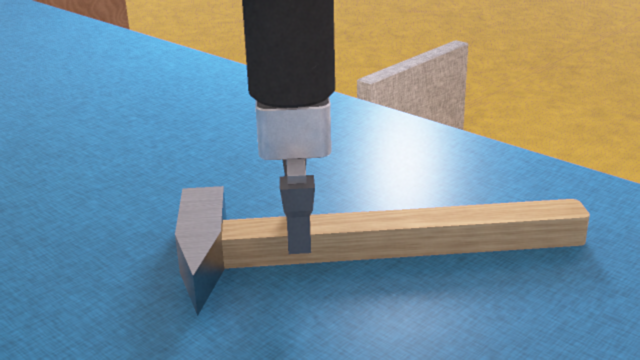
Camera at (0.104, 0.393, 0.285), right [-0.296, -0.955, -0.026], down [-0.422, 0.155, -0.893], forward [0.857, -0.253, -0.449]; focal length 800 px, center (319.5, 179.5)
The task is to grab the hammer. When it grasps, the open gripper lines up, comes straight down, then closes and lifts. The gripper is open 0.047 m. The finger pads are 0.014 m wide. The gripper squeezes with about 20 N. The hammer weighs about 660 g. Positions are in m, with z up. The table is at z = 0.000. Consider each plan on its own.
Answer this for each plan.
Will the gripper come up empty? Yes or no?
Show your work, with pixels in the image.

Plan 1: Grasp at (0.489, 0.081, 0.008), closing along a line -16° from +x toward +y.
Open fingertips: (595, 218) and (619, 254)
Their height above the table: 0.008 m
Way in: clear.
Between the pads: nothing. They close 0.005 m to the side of it.
Answer: Yes

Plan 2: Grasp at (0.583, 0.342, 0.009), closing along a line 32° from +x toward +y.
Open fingertips: (172, 223) and (218, 245)
Their height above the table: 0.009 m
Way in: a finger hits the hammer at (208, 223).
Answer: Yes
